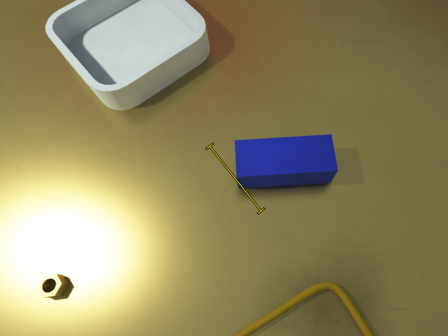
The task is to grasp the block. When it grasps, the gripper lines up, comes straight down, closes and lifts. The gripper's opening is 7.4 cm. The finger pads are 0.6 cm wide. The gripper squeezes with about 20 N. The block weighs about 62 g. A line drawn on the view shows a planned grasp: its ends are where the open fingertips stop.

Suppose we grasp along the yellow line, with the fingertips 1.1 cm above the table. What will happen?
A finger catches its edge, and pushes it aside.
